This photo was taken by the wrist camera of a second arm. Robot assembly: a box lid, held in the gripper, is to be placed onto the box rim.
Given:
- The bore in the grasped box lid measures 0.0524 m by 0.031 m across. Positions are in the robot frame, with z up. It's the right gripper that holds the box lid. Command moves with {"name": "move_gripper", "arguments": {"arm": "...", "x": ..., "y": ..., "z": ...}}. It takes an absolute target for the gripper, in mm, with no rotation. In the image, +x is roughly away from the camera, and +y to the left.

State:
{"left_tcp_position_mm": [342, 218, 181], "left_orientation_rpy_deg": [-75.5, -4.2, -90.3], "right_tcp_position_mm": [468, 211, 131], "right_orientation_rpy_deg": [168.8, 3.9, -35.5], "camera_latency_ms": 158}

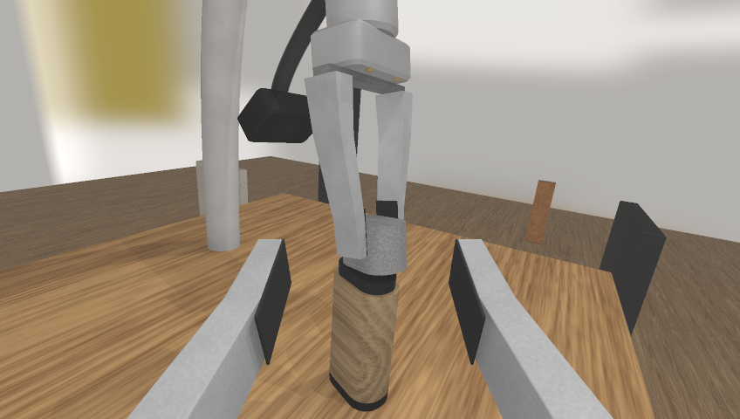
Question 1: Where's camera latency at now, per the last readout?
158 ms

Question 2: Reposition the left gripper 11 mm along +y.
{"name": "move_gripper", "arguments": {"arm": "left", "x": 342, "y": 229, "z": 181}}
